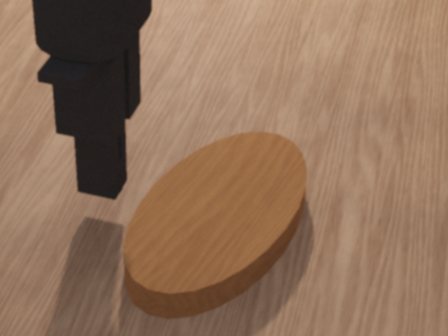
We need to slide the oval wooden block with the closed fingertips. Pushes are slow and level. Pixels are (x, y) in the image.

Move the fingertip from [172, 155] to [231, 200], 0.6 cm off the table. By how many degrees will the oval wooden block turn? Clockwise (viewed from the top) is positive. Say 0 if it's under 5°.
21
